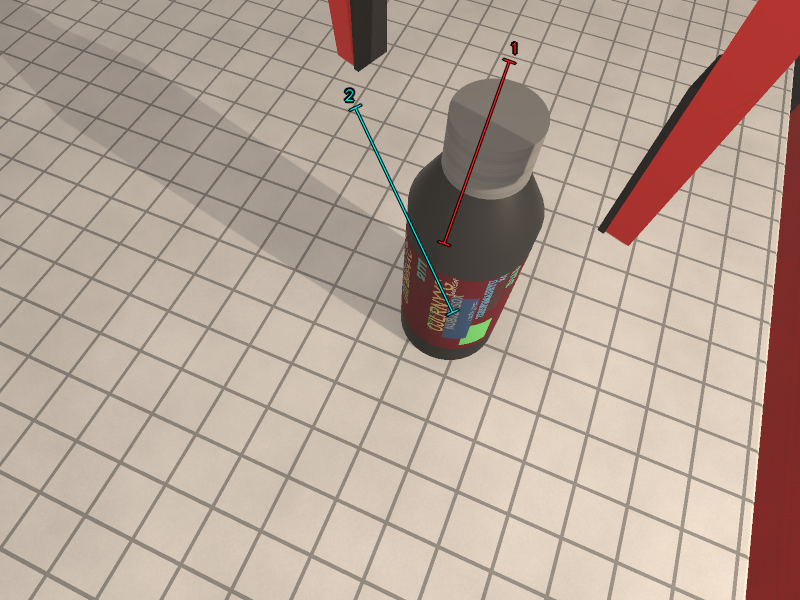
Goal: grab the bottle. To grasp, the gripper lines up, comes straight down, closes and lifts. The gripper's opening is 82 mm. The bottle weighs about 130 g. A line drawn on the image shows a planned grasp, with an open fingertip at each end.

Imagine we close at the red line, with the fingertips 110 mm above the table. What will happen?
It's held firmly, and lifts cleanly.
